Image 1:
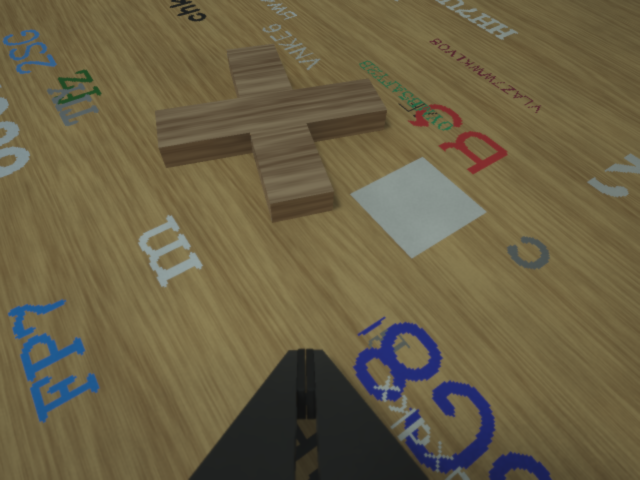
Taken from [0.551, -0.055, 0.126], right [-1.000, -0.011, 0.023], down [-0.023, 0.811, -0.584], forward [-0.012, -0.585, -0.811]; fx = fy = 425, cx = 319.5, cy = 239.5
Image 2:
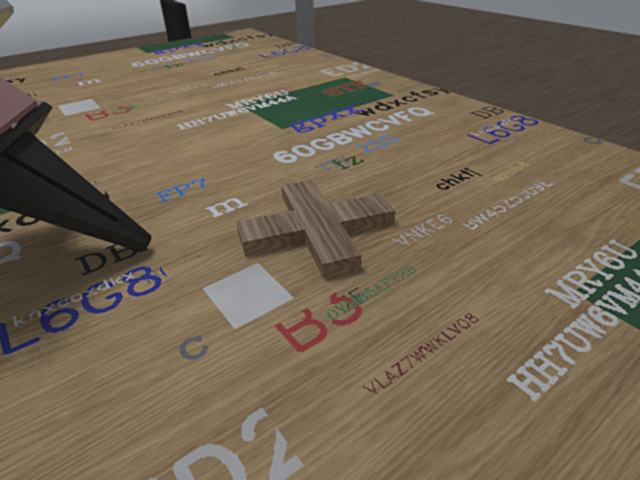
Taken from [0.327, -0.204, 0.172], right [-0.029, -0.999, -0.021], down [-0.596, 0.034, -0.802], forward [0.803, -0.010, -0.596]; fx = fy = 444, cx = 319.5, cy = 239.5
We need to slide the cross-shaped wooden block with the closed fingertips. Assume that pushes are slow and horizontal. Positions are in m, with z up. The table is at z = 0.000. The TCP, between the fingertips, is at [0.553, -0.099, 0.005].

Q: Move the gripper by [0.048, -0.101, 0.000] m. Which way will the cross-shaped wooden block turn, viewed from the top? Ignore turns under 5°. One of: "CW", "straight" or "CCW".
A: CW
